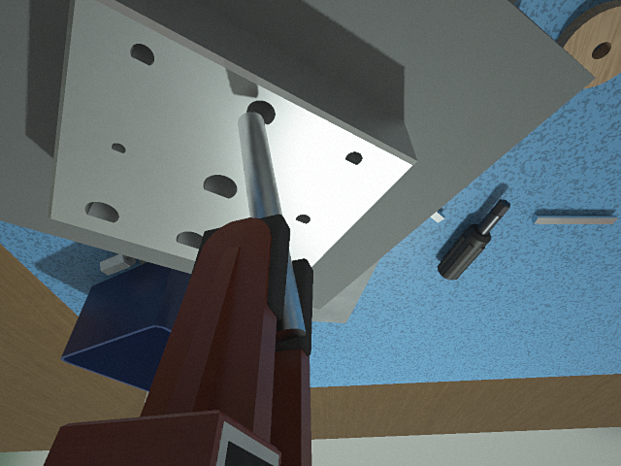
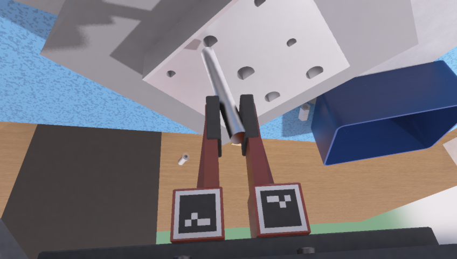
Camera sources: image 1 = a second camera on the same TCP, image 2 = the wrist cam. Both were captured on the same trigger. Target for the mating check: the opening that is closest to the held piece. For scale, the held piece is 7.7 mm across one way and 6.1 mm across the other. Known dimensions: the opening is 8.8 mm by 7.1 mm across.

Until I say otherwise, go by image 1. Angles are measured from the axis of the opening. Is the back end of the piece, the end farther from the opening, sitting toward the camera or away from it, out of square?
Away from it

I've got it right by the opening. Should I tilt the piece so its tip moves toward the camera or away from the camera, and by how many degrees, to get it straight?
Tip away from the camera, 3°

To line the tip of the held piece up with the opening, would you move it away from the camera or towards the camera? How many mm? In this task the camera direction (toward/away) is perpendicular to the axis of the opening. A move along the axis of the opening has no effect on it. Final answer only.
away, 0.8 mm

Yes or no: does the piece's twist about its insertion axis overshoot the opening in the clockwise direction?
No

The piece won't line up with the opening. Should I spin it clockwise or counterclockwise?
Spin it 28° clockwise.

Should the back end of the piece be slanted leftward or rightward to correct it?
It should be slanted leftward.

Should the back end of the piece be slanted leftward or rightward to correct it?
It should be slanted leftward.

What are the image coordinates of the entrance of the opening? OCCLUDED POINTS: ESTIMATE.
(261, 113)

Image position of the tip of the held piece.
(251, 123)

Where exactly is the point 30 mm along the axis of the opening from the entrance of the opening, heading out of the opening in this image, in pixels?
(253, 177)

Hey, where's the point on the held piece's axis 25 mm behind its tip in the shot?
(261, 185)

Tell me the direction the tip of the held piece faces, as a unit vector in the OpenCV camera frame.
[-0.20, -0.80, 0.57]

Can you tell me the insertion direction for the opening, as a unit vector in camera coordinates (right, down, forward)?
[-0.03, -0.75, 0.66]

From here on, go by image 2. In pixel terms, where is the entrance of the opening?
(210, 42)

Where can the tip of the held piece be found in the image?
(207, 53)

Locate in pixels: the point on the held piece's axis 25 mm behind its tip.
(217, 79)

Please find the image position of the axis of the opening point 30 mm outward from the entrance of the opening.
(214, 78)

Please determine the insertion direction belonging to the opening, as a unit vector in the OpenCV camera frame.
[-0.11, -0.83, 0.55]

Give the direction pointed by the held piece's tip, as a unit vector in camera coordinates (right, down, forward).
[-0.25, -0.73, 0.64]

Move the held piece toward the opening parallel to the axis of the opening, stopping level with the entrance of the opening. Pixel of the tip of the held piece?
(207, 44)

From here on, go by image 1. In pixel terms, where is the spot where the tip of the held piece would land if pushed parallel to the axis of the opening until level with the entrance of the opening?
(253, 109)

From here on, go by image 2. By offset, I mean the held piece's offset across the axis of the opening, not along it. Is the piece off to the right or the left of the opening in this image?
The left

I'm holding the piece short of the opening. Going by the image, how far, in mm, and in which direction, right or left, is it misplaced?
2.1 mm, left
